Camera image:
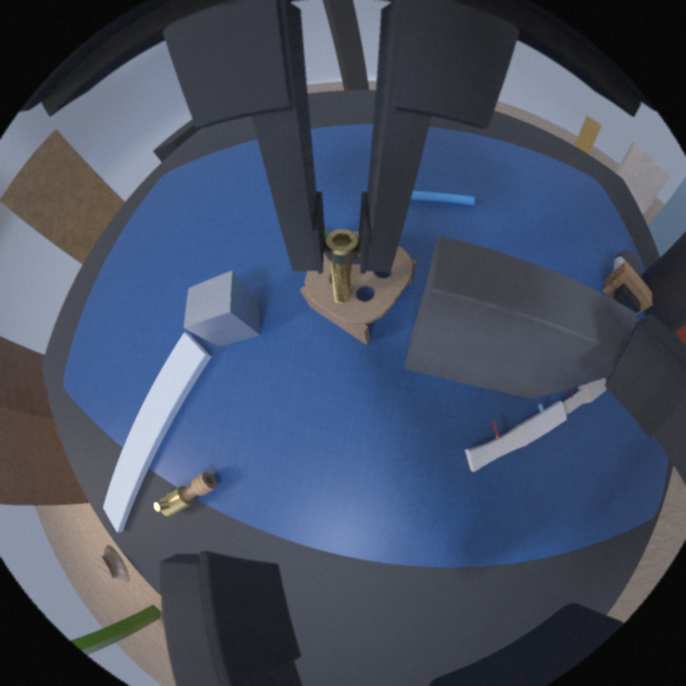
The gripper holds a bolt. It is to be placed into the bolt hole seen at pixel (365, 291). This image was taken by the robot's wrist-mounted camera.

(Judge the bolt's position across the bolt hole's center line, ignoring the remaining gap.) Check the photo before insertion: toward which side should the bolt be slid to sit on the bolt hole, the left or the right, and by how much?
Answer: The right, 11 mm
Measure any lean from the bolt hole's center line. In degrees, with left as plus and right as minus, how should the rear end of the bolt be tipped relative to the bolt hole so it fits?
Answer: +9°
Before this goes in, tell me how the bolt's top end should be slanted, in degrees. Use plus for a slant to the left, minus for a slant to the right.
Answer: +9°
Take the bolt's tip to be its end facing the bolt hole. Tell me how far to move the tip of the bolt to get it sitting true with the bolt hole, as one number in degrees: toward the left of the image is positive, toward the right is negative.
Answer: -9°
